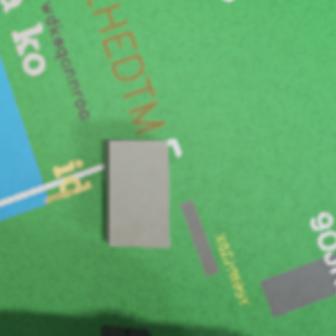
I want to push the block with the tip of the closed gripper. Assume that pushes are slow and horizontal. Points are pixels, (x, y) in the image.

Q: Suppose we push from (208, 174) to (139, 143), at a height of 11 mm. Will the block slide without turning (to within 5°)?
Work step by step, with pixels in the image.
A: In the image, it goes mostly left.
The center of mass is at (135, 190).
The push's line passes above the center of mass.
Pushing left, above the center of mass, turns it counterclockwise.
Answer: No
